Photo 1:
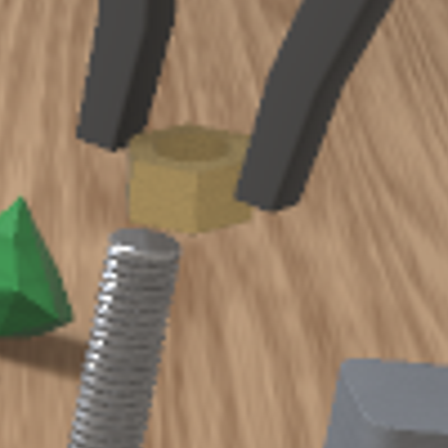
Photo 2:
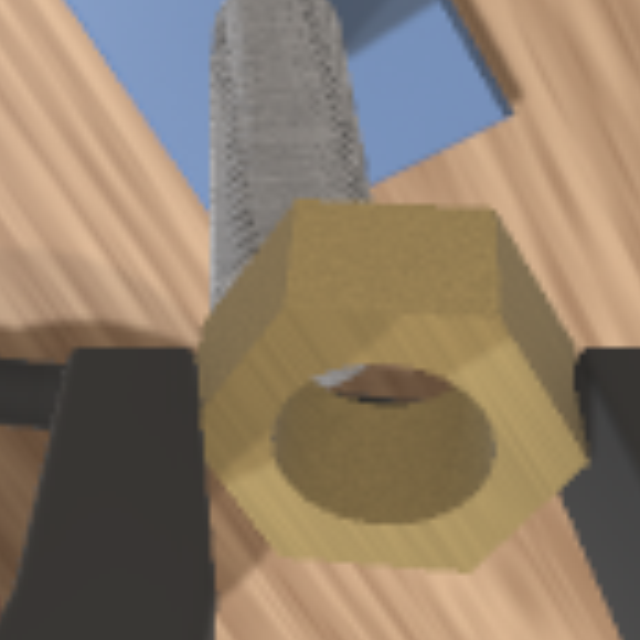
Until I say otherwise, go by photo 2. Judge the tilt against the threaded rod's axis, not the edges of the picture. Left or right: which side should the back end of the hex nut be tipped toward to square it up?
Right

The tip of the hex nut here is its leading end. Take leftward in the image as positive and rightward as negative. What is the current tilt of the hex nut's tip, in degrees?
-7.0°

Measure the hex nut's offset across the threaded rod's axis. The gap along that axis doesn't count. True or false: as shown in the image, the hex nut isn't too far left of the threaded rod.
True

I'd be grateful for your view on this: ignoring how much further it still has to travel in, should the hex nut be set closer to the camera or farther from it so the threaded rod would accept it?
farther

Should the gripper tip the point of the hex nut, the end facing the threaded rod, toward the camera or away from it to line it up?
Away from it
